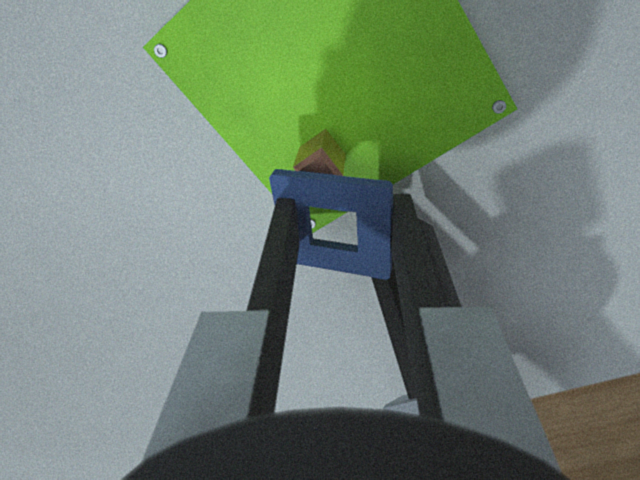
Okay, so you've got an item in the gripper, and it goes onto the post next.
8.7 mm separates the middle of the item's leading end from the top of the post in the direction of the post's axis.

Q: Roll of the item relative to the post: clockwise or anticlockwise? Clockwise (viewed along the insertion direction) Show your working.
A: Across its leading end, its midline runs from (281, 215) to (392, 230)
Matched to the post, that would run from (294, 239) to (382, 202)
So it's rolled about 34° clockwise
Final answer: Clockwise
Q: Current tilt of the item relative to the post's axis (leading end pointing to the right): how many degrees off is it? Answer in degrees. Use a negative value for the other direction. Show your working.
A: Leading end at (335, 222)
10 mm back along its center line: (327, 239)
If it were straight, that would be at (333, 236)
The difference has a component of 5.4 px to the left
At about 2.68 px/mm, that's 5.4 / 2.68 = 2.0 mm
Its tail end leans asin(2.0 / 10) = 12° that way, so its leading end points to the right
Final answer: 12
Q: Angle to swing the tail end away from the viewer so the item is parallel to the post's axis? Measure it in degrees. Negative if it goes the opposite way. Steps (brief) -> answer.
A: Leading end at (335, 222)
10 mm back along its center line: (327, 239)
If it were straight, that would be at (333, 236)
The difference has a component of 4.5 px away from the viewer
At about 2.25 px/mm, that's 4.5 / 2.25 = 2.0 mm
Its tail end leans asin(2.0 / 10) = 12° that way, so its leading end points toward the viewer
Final answer: -12
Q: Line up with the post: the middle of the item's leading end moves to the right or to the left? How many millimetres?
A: Left, 9.8 mm
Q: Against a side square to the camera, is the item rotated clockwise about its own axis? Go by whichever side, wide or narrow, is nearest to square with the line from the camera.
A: No
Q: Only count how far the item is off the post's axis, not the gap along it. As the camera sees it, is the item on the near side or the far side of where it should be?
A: the far side
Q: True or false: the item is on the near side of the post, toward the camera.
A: False
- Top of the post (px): (317, 173)
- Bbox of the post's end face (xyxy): [299, 156, 335, 190]
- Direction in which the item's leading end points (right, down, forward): [0.31, -0.65, 0.69]
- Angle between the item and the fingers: 20 degrees
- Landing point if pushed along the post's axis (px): (336, 211)
